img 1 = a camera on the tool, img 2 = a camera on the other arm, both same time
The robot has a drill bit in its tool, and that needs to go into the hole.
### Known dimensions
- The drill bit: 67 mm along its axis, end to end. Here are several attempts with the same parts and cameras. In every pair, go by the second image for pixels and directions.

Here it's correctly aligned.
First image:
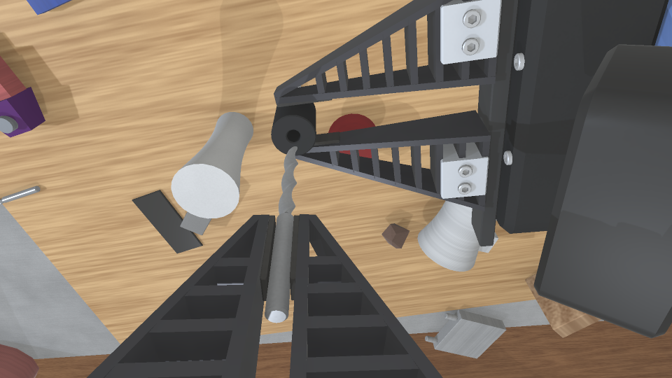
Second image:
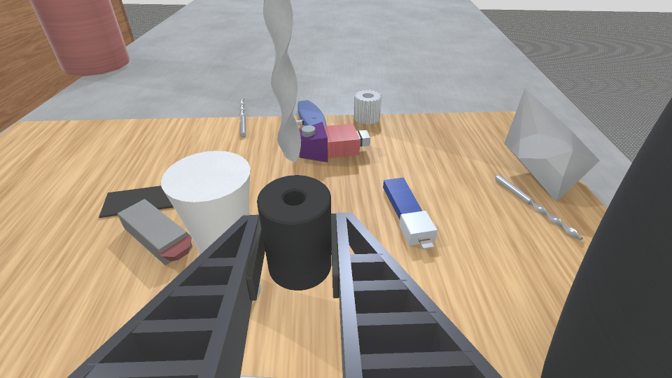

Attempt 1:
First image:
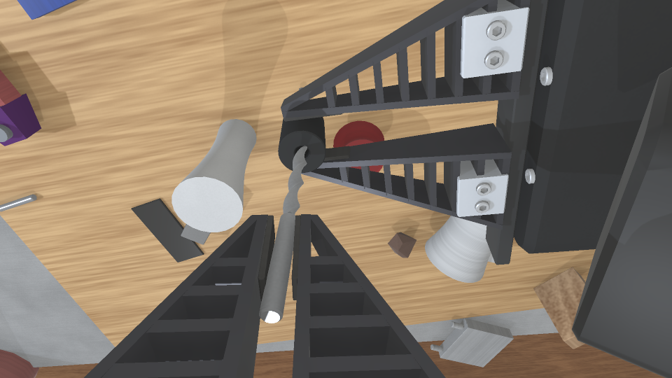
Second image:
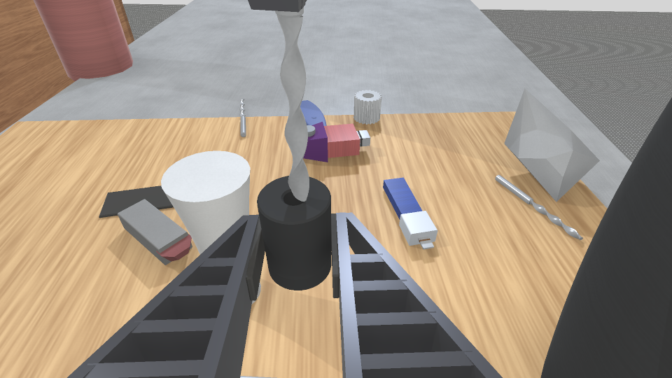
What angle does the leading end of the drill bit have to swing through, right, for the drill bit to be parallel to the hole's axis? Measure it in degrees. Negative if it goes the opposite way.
+1.0
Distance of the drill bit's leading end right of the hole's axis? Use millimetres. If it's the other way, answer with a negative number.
+1.2
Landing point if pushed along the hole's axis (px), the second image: (299, 197)

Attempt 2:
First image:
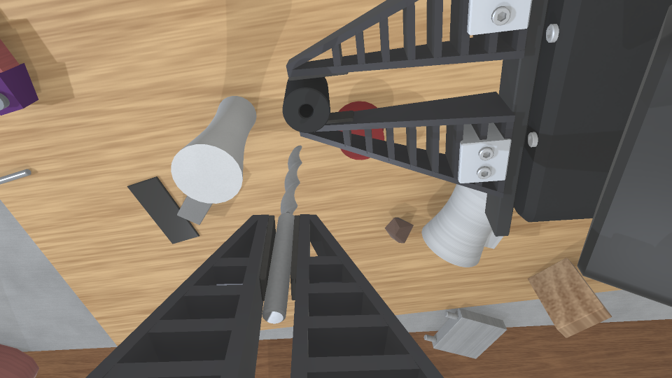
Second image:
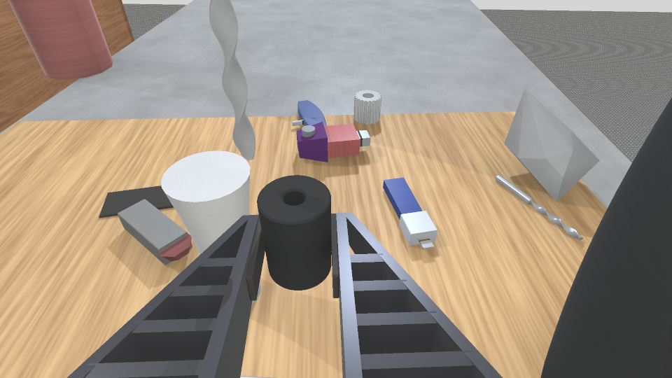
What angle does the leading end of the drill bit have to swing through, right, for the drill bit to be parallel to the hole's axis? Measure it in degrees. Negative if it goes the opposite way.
0.0
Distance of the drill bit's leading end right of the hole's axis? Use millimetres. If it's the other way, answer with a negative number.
-8.8
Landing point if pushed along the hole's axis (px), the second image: (252, 183)

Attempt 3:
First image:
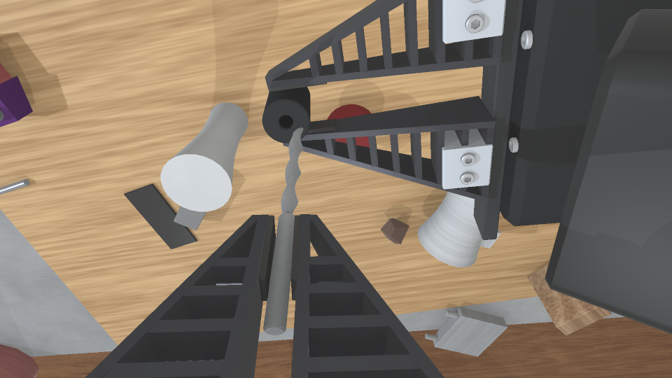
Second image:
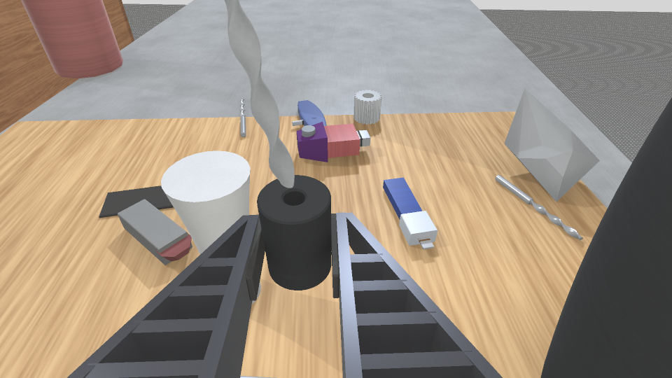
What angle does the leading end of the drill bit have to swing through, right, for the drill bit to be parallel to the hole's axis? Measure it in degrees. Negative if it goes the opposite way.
-9.2
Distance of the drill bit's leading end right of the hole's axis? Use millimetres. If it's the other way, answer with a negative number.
-1.3
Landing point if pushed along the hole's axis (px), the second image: (289, 209)

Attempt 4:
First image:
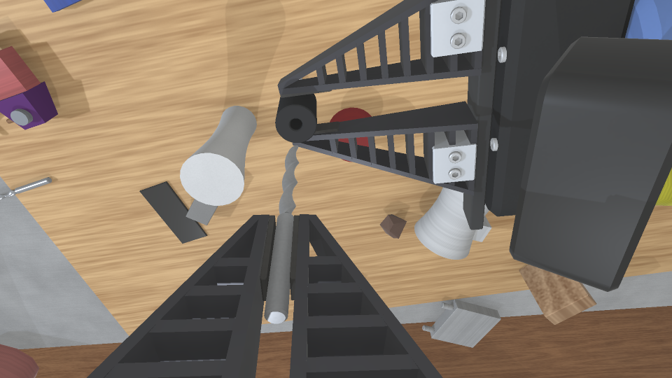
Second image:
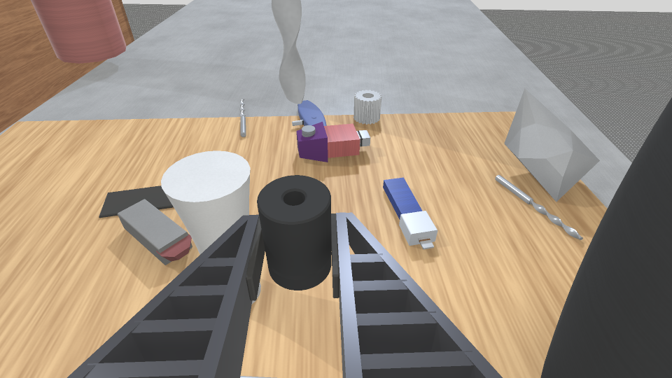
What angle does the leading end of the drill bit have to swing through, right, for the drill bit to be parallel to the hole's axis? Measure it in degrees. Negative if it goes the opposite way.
-0.4
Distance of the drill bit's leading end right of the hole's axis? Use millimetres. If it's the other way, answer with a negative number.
+1.5
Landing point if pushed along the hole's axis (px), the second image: (301, 197)

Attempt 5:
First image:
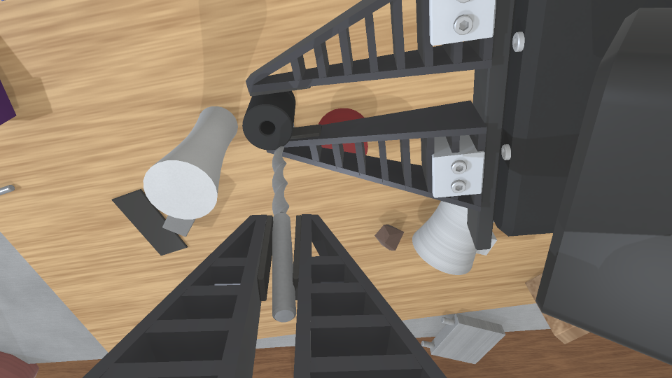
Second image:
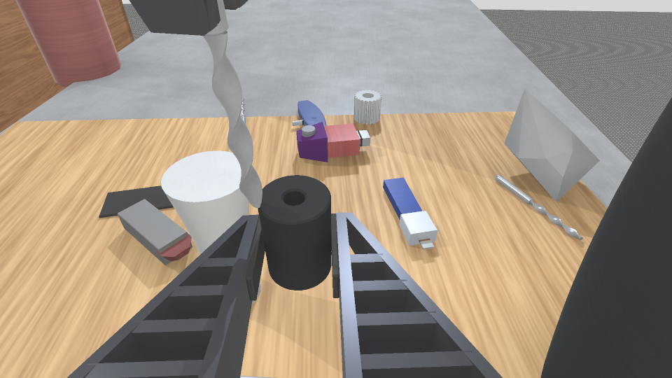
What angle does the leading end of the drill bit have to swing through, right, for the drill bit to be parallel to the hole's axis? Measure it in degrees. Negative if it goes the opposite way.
-1.9
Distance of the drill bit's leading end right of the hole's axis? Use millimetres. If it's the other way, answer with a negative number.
-8.6
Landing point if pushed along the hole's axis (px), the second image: (254, 202)
